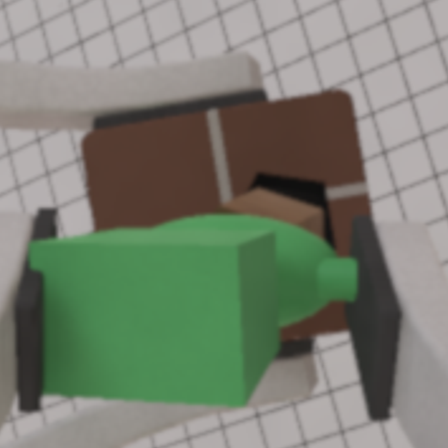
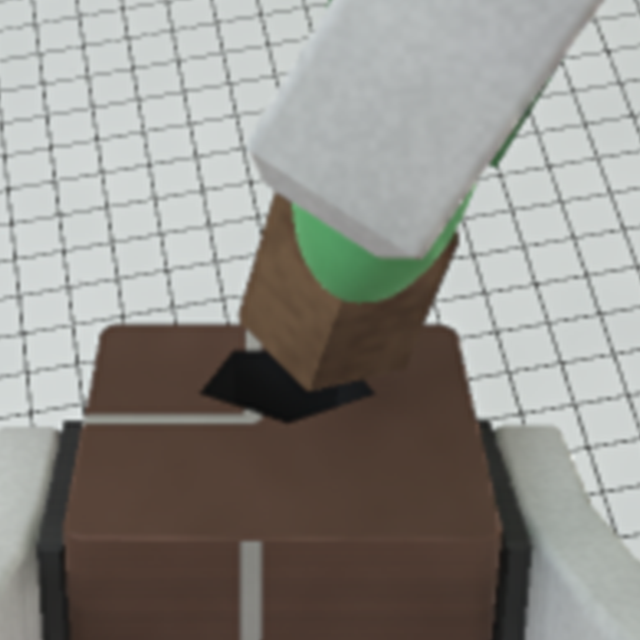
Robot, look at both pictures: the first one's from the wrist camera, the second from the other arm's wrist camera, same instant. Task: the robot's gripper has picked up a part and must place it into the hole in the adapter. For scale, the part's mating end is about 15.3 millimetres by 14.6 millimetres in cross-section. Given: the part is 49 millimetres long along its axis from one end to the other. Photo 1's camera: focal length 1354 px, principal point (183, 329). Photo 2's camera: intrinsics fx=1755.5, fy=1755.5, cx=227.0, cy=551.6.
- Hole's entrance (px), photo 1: (284, 223)
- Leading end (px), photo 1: (279, 242)
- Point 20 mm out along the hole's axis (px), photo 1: (290, 205)
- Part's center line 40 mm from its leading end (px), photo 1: (168, 305)
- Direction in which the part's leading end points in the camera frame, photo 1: [0.38, -0.23, 0.90]
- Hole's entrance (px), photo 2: (287, 381)
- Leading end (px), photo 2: (324, 327)
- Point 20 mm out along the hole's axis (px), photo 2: (290, 168)
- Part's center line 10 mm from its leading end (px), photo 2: (353, 248)
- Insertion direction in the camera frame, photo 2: [0.01, 0.85, 0.53]
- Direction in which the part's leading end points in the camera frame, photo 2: [-0.19, 0.56, 0.81]
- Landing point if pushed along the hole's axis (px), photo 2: (323, 388)
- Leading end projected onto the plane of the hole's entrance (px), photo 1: (278, 247)

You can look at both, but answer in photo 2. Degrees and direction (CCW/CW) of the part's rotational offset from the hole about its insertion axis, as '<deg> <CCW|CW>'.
9 CW

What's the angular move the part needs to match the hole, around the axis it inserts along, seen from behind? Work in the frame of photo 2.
9 degrees counterclockwise

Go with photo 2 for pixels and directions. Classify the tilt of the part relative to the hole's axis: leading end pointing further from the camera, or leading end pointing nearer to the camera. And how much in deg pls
Further, 23 degrees

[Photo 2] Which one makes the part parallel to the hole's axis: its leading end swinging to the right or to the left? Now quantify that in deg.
Right, 13 degrees

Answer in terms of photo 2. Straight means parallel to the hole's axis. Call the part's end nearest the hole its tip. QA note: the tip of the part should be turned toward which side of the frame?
Right

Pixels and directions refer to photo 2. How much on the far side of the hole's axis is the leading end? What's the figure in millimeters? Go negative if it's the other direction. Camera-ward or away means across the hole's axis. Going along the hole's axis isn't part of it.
-1

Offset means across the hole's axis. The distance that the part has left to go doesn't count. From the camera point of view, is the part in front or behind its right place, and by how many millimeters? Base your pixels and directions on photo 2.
In front, 1 mm

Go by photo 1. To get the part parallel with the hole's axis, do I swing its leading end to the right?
No

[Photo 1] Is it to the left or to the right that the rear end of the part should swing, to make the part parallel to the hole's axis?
Right

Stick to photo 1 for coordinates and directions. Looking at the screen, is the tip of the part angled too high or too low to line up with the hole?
Too high

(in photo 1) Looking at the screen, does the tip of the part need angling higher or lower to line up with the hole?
Lower
